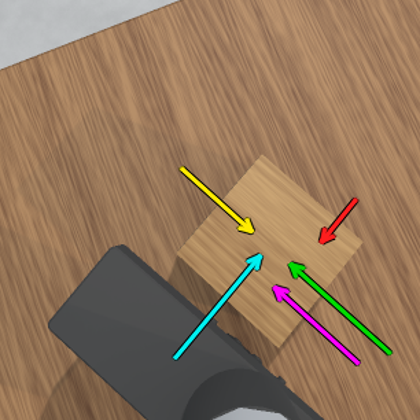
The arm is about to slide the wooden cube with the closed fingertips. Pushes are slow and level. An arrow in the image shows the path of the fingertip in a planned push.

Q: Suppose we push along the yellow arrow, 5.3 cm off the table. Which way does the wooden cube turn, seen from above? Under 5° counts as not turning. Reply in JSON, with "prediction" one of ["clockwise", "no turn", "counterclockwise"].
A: {"prediction": "no turn"}
